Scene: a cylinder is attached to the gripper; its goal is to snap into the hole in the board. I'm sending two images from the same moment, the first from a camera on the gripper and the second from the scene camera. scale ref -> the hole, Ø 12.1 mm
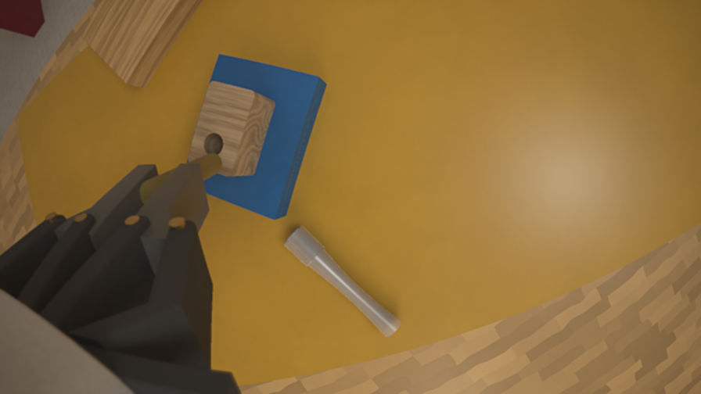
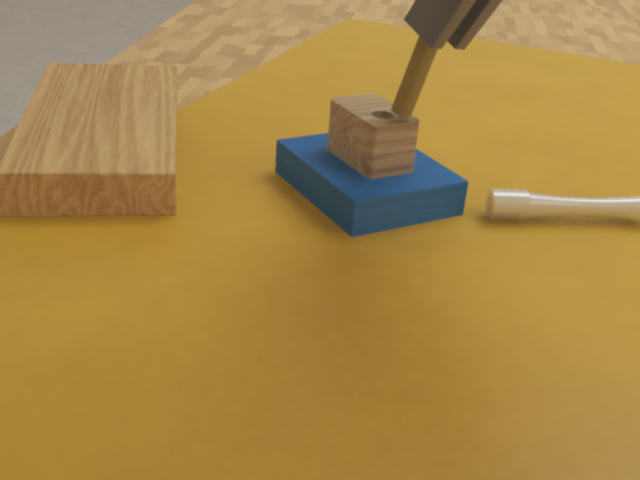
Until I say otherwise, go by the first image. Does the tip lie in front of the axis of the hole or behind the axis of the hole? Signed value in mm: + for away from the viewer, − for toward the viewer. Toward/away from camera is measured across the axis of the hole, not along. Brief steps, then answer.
The first image: tip at (212, 163), hole at (213, 144)
The second image: tip at (400, 112), hole at (382, 114)
Let g be the gap along the axis, d the offset away from the first image's camera, and s the offset downward in the first image
s ≈ 9.8 mm
In the first image it looks -0.6 mm out along the axis: 0.53 g + 0.85 d - 0.04 s = -0.6
In the second image it looks 1.9 mm out along the axis: 0.95 g - 0.24 d - 0.22 s = 1.9
Solving: g = 3.6 mm, d = -2.5 mm
So: -2.5
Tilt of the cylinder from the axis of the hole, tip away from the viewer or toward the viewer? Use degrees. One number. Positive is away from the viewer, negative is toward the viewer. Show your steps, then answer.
Tip at (212, 163)
50 mm back along its center line: (164, 188)
If it were straight, that would be at (148, 163)
The difference has a component of 14.6 px toward the viewer
At about 1.88 px/mm, that's 14.6 / 1.88 = 7.8 mm
Its tail end leans asin(7.8 / 50) = 9° that way, so its tip points away from the viewer
So: +9
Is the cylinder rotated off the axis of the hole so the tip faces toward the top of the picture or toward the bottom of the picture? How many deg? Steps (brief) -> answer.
Tip at (212, 163)
50 mm back along its center line: (164, 188)
If it were straight, that would be at (148, 163)
The difference has a component of 23.8 px toward the bottom of the picture
At about 2.58 px/mm, that's 23.8 / 2.58 = 9.2 mm
Its tail end leans asin(9.2 / 50) = 11° that way, so its tip points toward the top of the picture
So: up, 11°
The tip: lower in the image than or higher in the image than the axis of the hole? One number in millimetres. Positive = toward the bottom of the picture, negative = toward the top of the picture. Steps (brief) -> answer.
Tip at (212, 163), hole at (213, 144)
Gap along the axis ≈ 3.7 mm
Pushed straight in, it lands at (216, 163)
Its miss has a component of 18.9 px toward the bottom of the picture
Scale that way ≈ 1.92 px/mm
Offset = 18.9 / 1.92 = 9.8 mm
So: +9.8
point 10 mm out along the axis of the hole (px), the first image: (203, 143)
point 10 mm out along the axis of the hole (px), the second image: (384, 96)
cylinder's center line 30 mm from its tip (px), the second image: (422, 57)
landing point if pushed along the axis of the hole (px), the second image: (400, 119)
